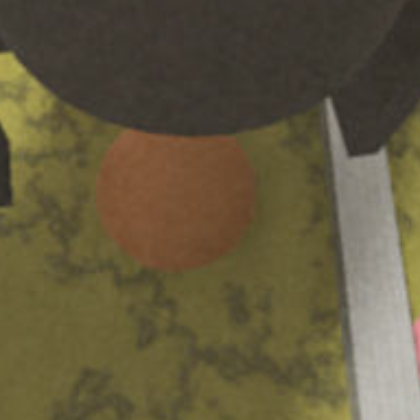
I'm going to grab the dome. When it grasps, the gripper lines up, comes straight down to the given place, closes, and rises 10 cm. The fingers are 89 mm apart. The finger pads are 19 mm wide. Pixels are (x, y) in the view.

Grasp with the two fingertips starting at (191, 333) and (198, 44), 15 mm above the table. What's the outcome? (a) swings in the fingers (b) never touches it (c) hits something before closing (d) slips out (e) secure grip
d
